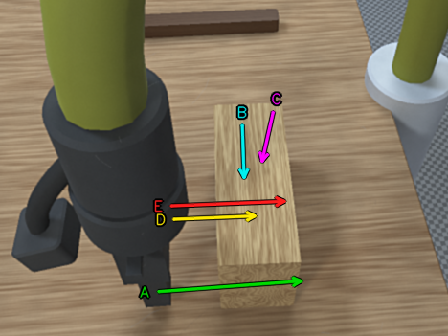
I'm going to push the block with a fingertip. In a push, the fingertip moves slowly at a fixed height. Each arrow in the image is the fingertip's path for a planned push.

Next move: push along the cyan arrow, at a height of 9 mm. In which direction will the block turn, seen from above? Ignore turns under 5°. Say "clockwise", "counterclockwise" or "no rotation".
no rotation
